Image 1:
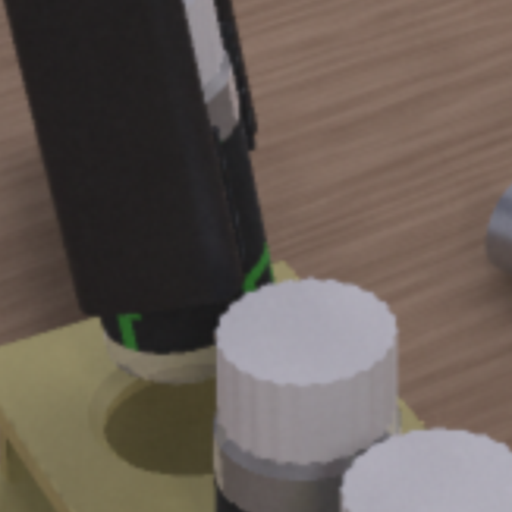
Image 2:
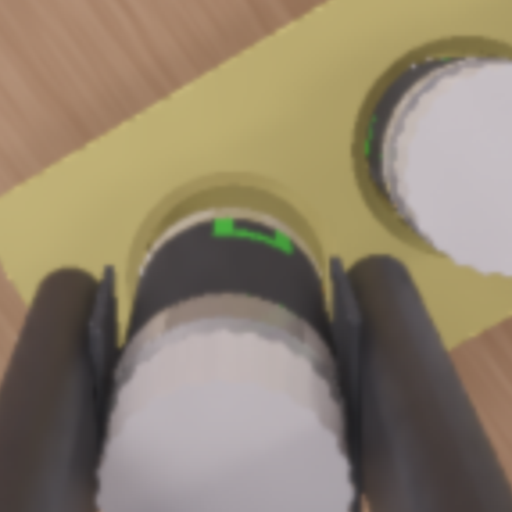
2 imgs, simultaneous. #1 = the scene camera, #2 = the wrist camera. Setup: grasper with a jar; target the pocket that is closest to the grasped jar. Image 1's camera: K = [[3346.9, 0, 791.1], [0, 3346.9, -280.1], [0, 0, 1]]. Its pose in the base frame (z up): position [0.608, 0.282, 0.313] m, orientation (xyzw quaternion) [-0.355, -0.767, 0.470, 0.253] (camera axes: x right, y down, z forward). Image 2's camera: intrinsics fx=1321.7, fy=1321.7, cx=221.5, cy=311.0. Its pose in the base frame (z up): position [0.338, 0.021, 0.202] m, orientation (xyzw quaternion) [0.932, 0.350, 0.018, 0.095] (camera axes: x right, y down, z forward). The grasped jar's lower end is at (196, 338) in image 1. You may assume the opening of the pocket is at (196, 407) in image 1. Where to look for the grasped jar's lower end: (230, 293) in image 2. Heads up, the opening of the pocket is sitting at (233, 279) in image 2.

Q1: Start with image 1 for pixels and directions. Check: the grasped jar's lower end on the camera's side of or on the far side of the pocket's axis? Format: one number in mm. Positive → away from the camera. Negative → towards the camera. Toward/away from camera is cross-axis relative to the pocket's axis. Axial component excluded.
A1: 0.1
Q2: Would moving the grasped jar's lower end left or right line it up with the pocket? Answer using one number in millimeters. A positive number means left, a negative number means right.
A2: 0.2
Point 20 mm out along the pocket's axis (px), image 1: (193, 287)
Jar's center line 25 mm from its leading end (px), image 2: (228, 366)
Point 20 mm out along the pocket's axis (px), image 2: (229, 307)
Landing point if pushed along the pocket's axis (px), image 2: (232, 278)
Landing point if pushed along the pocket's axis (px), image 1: (198, 407)
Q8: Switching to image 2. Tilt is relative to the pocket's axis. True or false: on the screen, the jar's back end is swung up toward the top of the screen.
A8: False
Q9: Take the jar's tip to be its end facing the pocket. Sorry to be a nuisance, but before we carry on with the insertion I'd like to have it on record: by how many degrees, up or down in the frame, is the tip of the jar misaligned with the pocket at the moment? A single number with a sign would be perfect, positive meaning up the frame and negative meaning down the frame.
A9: +9°
